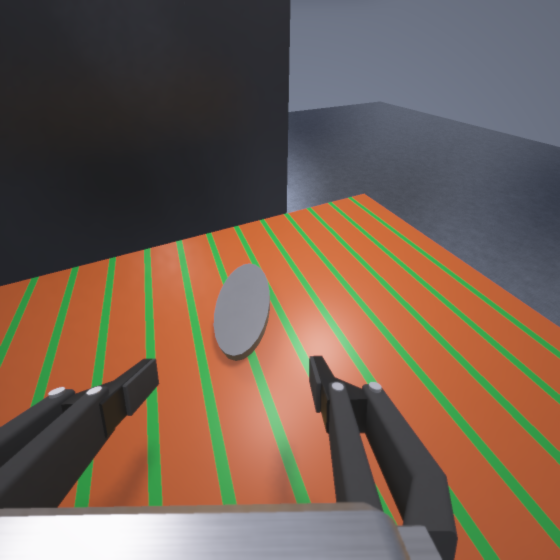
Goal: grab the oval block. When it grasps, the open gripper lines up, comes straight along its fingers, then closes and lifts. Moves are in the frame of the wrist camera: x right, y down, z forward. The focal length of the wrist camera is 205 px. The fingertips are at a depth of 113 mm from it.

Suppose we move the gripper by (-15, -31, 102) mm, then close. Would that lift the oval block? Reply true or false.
true
